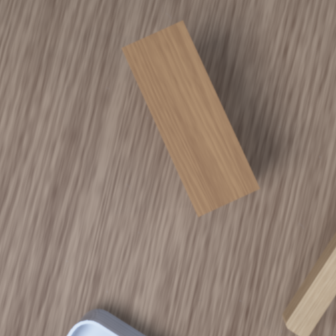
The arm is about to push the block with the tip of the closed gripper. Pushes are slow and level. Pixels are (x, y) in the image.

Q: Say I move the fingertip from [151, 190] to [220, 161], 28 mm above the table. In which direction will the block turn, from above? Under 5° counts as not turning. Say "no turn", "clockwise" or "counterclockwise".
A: counterclockwise
